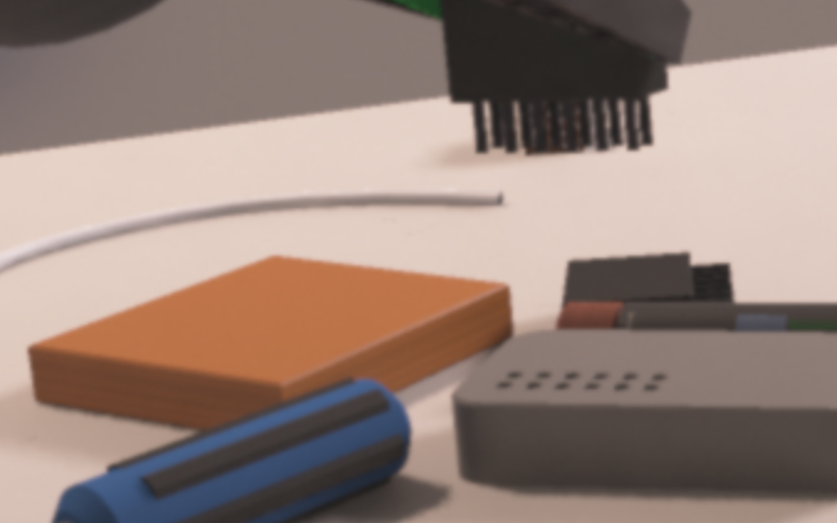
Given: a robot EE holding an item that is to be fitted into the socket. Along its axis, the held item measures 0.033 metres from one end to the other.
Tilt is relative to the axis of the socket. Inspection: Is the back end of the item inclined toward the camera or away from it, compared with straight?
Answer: The back end is inclined 5° away from the camera.
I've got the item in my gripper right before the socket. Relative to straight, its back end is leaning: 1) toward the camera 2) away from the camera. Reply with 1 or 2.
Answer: 2
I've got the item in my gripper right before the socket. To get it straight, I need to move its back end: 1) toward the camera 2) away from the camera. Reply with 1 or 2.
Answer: 1
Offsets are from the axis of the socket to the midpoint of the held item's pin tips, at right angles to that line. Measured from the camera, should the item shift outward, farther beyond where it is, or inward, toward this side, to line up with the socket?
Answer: Outward
